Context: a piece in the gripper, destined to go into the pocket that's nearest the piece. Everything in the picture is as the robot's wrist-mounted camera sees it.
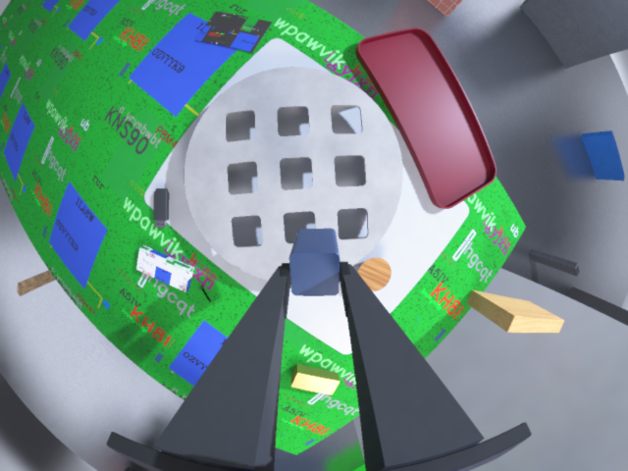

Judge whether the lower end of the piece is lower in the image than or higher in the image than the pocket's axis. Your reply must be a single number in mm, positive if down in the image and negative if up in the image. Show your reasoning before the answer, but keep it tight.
Leading end at (316, 246), pocket at (299, 227)
Gap along the axis ≈ 60.6 mm
Pushed straight in, it lands at (311, 233)
Its miss has a component of 6.1 px down in the image
Scale that way ≈ 0.99 px/mm
Offset = 6.1 / 0.99 = 6.2 mm
Final answer: +6.2

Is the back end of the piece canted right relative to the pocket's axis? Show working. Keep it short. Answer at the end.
Leading end at (316, 246)
30 mm back along its center line: (315, 263)
If it were straight, that would be at (320, 256)
The difference has a component of 4.9 px left
At about 1.53 px/mm, that's 4.9 / 1.53 = 3.2 mm
Its back end leans asin(3.2 / 30) = 6° that way, so its leading end points right
Final answer: no

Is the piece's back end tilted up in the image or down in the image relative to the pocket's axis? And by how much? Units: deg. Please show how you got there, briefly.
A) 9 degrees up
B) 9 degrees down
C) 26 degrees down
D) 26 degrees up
Leading end at (316, 246)
30 mm back along its center line: (315, 263)
If it were straight, that would be at (320, 256)
The difference has a component of 6.9 px down in the image
At about 1.48 px/mm, that's 6.9 / 1.48 = 4.7 mm
Its back end leans asin(4.7 / 30) = 9° that way, so its leading end points up in the image
Final answer: B

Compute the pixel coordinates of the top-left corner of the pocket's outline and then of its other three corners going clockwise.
(282, 213), (314, 210), (316, 242), (285, 244)

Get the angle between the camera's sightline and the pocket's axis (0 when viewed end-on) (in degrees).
8 degrees

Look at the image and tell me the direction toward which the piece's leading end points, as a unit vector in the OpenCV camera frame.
[0.03, -0.32, 0.95]

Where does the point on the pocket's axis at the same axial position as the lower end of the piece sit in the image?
(301, 238)
